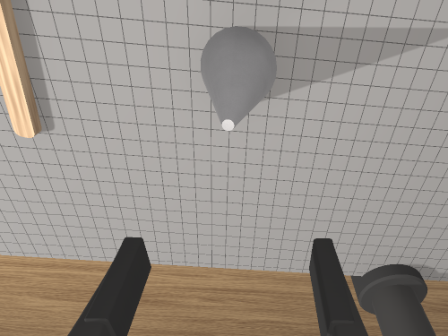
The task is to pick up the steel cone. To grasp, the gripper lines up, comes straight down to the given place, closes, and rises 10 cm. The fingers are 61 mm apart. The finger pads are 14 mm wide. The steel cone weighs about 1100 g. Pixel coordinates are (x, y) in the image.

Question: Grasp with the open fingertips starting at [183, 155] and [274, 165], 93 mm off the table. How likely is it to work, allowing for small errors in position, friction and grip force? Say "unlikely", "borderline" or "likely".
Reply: unlikely
